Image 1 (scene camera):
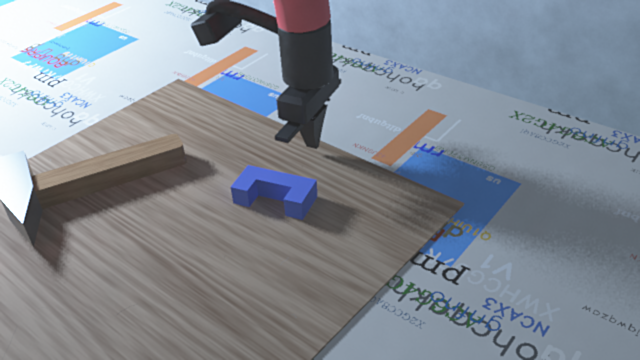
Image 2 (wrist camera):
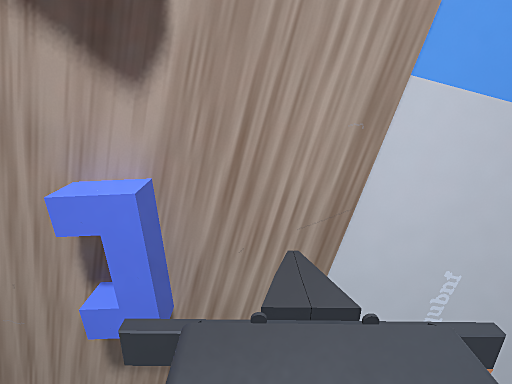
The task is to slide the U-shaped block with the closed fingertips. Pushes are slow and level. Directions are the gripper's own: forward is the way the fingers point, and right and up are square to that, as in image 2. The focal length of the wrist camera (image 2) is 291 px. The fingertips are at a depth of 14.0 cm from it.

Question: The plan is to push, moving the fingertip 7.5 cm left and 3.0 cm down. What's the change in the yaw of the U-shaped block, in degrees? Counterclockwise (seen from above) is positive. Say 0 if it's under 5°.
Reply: -23
